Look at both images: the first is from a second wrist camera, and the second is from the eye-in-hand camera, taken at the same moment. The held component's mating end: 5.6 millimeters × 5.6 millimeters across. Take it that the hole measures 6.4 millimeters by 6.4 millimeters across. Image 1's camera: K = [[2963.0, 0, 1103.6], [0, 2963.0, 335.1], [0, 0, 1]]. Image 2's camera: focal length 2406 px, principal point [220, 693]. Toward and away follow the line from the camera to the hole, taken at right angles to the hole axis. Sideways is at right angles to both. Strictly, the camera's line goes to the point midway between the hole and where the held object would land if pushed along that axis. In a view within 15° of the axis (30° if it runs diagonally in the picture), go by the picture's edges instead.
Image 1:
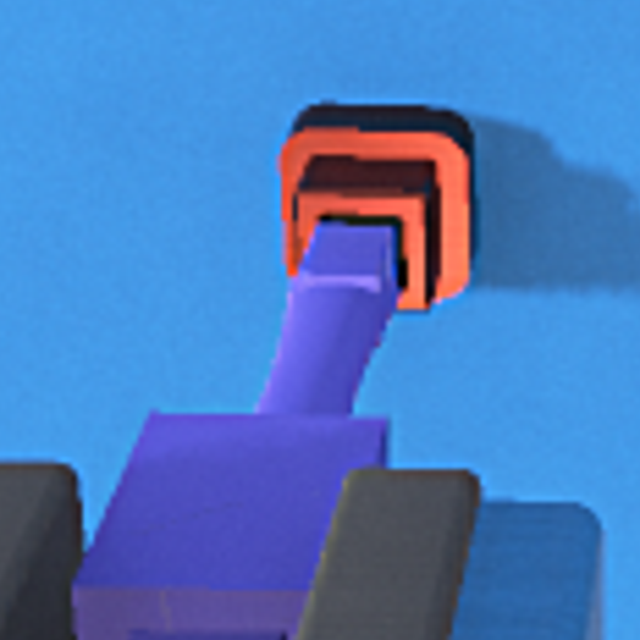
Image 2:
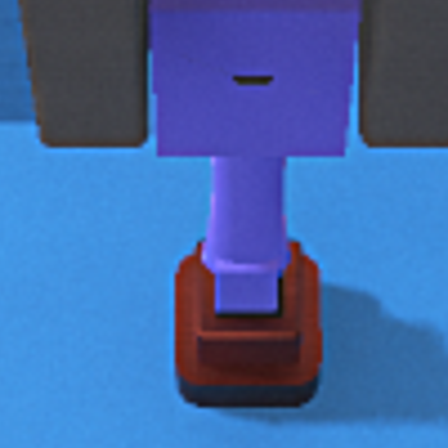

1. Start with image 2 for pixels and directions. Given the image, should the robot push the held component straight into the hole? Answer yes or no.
Yes. It's lined up and straight, so slide it straight in.
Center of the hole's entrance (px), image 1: [362, 253]
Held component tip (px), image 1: [356, 258]
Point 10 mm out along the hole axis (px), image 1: [342, 312]
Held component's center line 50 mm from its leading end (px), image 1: [233, 615]
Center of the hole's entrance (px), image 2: [249, 286]
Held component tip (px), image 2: [245, 284]
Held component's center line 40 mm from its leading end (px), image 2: [251, 59]
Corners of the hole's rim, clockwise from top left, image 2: [214, 254], [283, 254], [284, 318], [214, 318]
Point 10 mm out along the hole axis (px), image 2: [250, 238]
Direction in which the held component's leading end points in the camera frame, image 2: [0.00, 0.26, 0.97]
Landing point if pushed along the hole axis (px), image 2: [245, 287]
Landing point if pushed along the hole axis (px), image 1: [358, 255]
